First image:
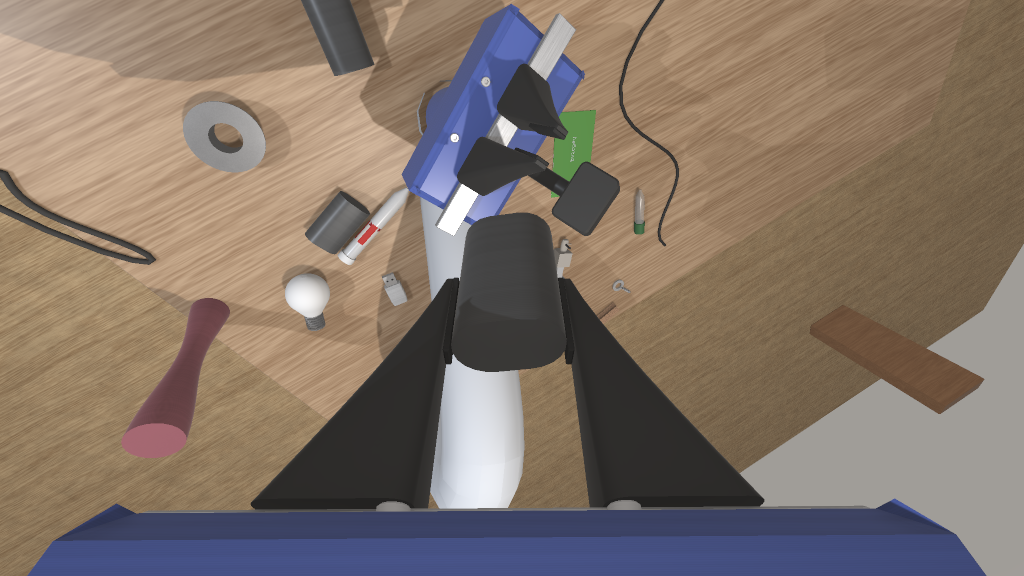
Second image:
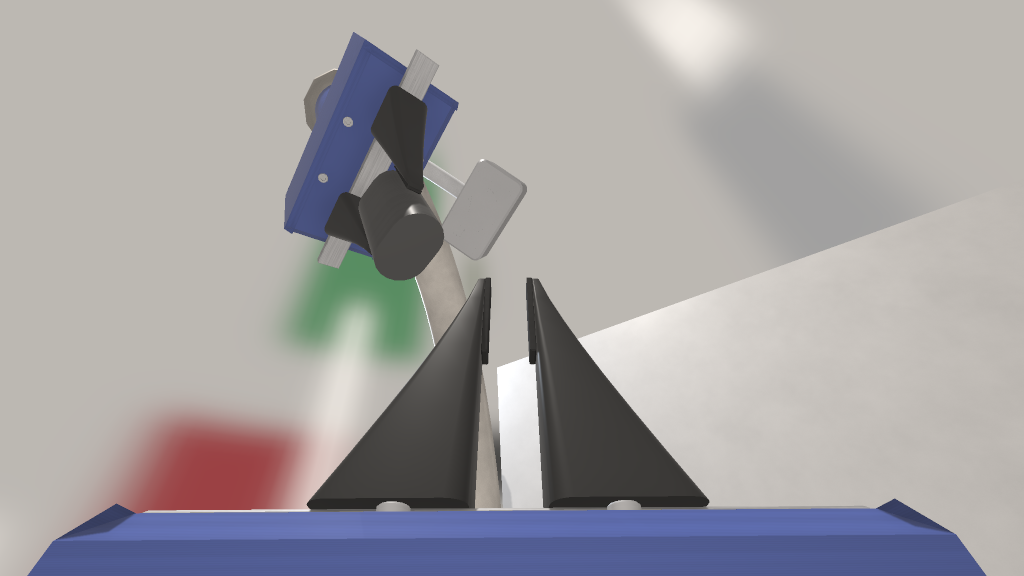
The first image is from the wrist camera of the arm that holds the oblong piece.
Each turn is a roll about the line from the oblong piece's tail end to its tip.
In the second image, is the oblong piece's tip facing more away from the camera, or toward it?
Toward
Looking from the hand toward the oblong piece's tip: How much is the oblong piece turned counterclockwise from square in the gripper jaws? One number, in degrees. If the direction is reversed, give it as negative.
+9
